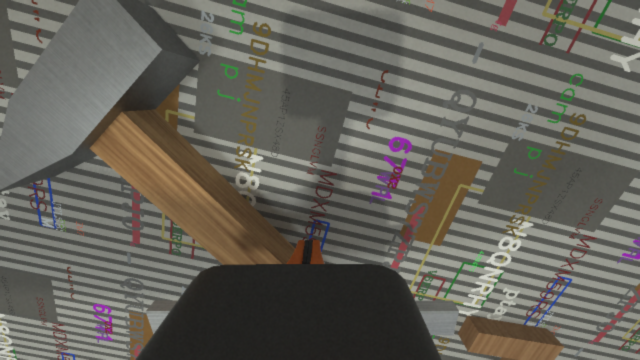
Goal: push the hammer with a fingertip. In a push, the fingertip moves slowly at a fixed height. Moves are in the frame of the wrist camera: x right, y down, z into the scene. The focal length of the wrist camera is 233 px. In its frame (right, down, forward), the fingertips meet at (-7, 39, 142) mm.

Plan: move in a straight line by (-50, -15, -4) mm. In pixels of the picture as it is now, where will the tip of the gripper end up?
(224, 220)

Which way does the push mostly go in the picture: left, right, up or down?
left

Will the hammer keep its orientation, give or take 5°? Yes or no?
No

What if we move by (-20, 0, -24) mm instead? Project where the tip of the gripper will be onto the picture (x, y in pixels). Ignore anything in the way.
(267, 256)
